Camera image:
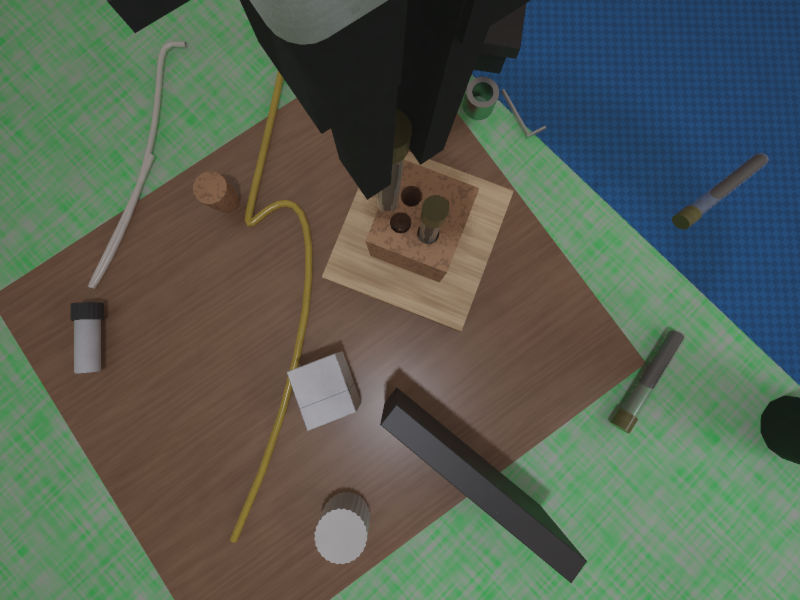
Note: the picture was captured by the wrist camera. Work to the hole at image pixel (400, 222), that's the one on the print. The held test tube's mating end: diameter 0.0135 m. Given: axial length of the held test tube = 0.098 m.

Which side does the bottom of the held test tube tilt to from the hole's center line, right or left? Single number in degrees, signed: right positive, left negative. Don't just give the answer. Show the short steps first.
Bottom at (387, 203)
20 mm back along its center line: (387, 193)
If it were straight, that would be at (386, 191)
The difference has a component of 1.4 px right
At about 1.68 px/mm, that's 1.4 / 1.68 = 0.8 mm
Its rear end leans asin(0.8 / 20) = 2° that way, so its bottom points left
Answer: -2
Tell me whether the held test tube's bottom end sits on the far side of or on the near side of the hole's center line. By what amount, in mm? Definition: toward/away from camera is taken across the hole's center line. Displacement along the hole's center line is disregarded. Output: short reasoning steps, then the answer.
Bottom at (387, 203), hole at (400, 222)
Gap along the axis ≈ 34.4 mm
Pushed straight in, it lands at (388, 219)
Its miss has a component of 3.6 px to the far side
Scale that way ≈ 1.32 px/mm
Offset = 3.6 / 1.32 = 2.7 mm
Answer: far side, 2.7 mm
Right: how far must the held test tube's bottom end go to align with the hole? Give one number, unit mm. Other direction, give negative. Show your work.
Bottom at (387, 203), hole at (400, 222)
Gap along the axis ≈ 34.4 mm
Pushed straight in, it lands at (388, 219)
Its miss has a component of 11.9 px left
Scale that way ≈ 1.35 px/mm
Offset = 11.9 / 1.35 = 8.8 mm
Answer: +8.8
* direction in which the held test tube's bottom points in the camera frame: [-0.05, 0.04, 1.00]
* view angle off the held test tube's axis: 17°
